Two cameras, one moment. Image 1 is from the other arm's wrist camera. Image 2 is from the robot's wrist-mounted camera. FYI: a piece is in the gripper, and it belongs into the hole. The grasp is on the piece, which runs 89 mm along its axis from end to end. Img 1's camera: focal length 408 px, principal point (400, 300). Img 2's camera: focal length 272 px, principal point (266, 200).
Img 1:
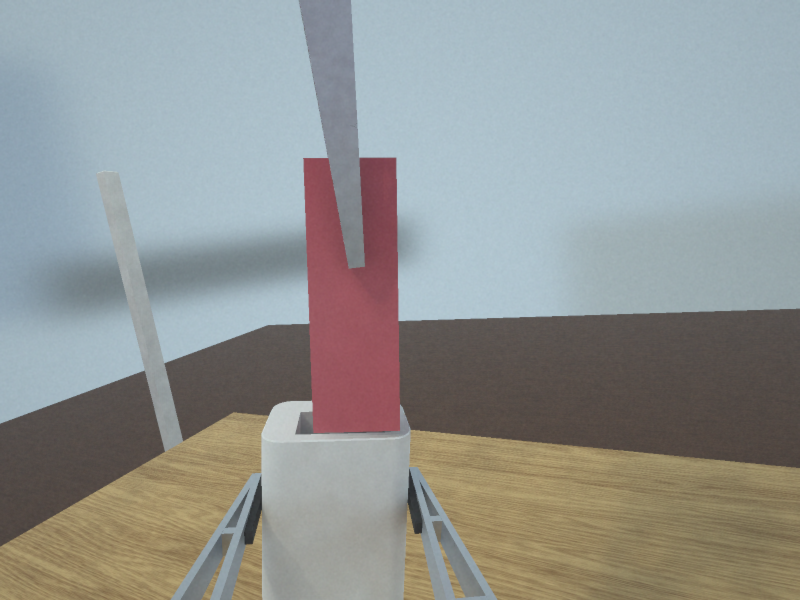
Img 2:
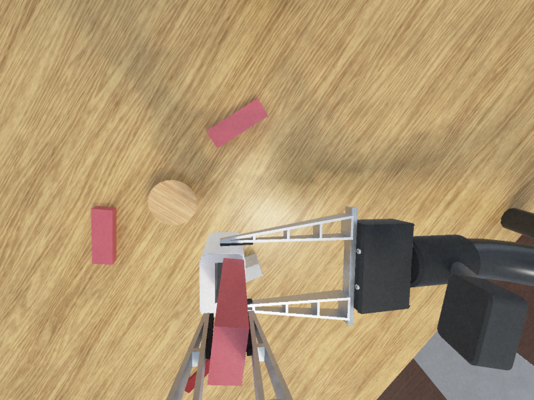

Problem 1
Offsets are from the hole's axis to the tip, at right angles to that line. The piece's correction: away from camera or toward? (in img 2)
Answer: Away from the camera.
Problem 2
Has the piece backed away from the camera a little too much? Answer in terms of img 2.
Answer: No
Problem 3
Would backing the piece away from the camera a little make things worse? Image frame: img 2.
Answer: No
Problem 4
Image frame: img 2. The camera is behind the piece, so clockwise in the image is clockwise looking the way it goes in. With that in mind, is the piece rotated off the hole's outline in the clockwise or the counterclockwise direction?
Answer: It's rotated off in the clockwise direction.
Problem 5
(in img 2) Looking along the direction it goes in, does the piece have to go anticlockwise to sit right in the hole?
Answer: Yes
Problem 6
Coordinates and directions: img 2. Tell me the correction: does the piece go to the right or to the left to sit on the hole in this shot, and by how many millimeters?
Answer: To the left, 3.5 millimeters
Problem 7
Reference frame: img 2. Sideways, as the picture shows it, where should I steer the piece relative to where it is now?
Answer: Further left
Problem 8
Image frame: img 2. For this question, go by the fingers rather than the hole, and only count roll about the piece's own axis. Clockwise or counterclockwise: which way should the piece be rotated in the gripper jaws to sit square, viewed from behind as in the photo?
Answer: Counterclockwise
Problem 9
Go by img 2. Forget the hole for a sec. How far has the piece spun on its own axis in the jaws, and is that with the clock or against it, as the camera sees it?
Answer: 6 degrees with the clock
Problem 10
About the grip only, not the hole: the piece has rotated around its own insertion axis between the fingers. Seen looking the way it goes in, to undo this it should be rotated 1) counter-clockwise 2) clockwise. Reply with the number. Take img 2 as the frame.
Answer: 1
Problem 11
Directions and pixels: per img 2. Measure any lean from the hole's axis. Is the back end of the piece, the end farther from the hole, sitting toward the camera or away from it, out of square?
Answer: Away from it
